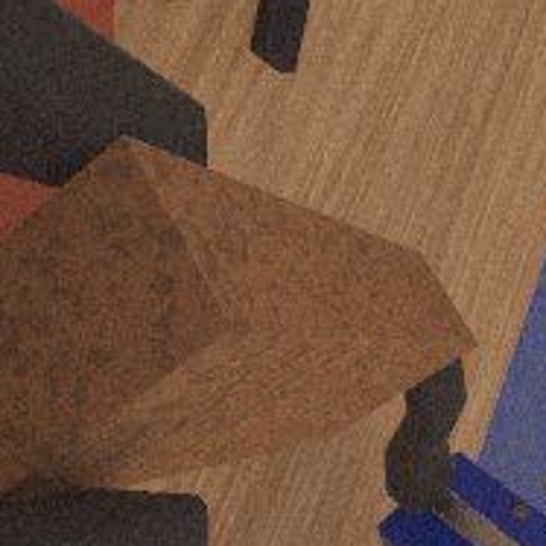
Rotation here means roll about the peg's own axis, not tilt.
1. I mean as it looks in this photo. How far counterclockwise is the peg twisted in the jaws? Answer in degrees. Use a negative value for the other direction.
+31.9
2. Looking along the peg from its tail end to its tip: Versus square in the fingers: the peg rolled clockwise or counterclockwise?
counterclockwise
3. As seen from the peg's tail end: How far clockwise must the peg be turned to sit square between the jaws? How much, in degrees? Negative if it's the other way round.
+31.9
